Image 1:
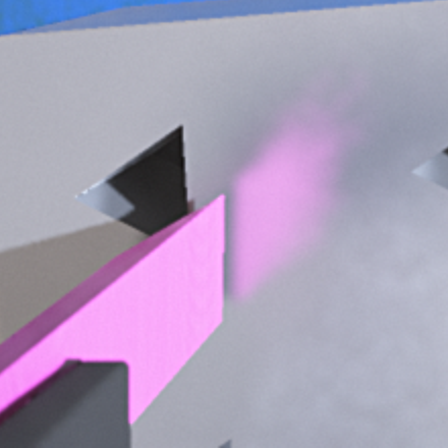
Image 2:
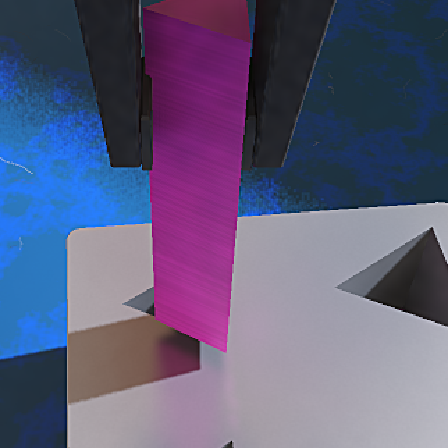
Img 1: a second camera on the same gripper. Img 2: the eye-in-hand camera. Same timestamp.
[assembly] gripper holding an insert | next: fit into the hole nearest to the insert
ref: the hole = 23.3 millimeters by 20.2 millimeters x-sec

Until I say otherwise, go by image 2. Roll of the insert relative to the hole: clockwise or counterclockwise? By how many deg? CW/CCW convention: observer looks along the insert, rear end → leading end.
Clockwise, 5 degrees
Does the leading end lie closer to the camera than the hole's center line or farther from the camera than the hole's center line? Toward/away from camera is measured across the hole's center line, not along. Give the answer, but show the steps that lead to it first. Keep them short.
Image 2: leading end at (201, 319), hole at (170, 300)
Image 1: leading end at (186, 257), hole at (149, 193)
Let g be the gap along the axis, d the offset away from image 2's camera, and s the offset to the right in image 2
s ≈ 8.6 mm
In image 2 it looks -5.2 mm out along the axis: 0.59 g + 0.81 d - 0.03 s = -5.2
In image 1 it looks 0.5 mm out along the axis: 0.38 g - 0.53 d - 0.76 s = 0.5
Solving: g = 5.0 mm, d = -9.7 mm
So: Closer
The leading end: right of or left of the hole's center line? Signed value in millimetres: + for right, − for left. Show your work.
Leading end at (201, 319), hole at (170, 300)
Gap along the axis ≈ 4.7 mm
Pushed straight in, it lands at (201, 329)
Its miss has a component of 31.0 px right
Scale that way ≈ 3.62 px/mm
Offset = 31.0 / 3.62 = 8.6 mm
So: 8.6
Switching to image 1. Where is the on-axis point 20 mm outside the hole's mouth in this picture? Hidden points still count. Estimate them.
(107, 221)
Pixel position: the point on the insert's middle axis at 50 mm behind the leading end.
(70, 360)
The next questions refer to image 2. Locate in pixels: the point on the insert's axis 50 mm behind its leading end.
(206, 189)
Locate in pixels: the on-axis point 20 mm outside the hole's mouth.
(169, 254)
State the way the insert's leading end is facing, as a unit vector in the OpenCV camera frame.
[0.01, 0.66, 0.75]
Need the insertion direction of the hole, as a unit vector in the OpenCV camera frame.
[0.01, 0.66, 0.75]
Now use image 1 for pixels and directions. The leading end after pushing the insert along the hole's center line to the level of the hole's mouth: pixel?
(195, 249)
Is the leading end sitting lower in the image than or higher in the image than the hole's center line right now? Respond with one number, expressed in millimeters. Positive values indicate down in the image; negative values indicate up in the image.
9.9
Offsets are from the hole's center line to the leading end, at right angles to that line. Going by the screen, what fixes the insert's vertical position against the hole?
Bring it higher
